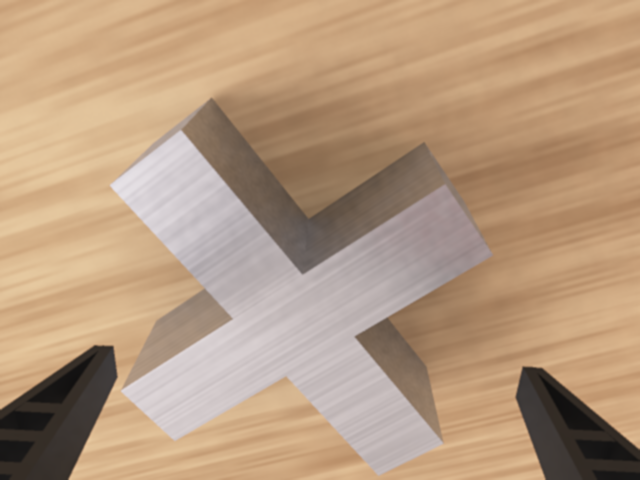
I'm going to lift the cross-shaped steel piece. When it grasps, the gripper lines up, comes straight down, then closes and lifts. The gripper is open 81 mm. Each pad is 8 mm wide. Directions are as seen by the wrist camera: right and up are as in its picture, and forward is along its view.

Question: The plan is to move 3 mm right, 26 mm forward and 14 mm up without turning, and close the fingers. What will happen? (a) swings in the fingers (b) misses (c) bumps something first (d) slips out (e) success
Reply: e

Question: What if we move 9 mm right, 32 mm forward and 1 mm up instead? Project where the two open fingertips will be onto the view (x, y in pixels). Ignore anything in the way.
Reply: (195, 333) and (512, 349)

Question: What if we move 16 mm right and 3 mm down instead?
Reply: (194, 374) and (598, 394)

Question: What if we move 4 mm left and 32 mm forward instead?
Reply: (143, 335) and (458, 351)

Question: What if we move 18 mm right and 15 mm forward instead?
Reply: (216, 347) and (574, 365)

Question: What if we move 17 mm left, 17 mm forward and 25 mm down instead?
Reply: (67, 455) and (417, 473)

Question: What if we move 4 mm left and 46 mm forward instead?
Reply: (161, 326) and (449, 340)

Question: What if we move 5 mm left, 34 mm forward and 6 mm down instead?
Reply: (144, 355) and (455, 370)
